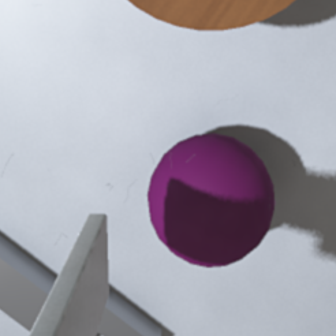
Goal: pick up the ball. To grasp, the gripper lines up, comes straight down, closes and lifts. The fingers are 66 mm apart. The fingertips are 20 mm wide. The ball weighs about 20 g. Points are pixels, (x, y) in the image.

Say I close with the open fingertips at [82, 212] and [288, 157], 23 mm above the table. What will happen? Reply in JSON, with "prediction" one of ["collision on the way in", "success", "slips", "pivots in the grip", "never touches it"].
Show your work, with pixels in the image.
Way in: clear.
The fingers overlap it by 17 mm from their tips.
Width at the pads: 38 mm
Once gripped, the pads press on it about 10° from head-on.
Weight: about 20 g
Center of mass: [210, 197], 7 mm horizontally from the middle of where it's gripped
The pads can hold that.
Answer: {"prediction": "success"}
